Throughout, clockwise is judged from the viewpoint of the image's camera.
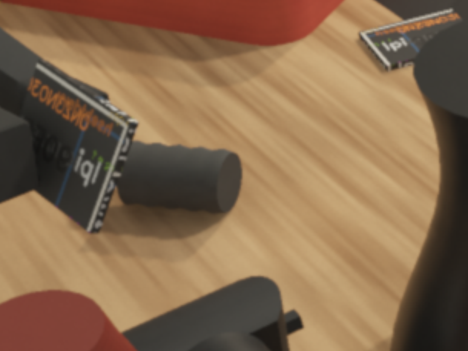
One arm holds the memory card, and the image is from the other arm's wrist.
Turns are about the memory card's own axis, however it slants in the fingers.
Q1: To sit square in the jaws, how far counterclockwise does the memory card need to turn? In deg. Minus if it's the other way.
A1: 26
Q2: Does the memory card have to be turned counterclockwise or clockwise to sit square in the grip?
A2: Counterclockwise
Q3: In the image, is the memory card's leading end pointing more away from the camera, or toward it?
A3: Toward
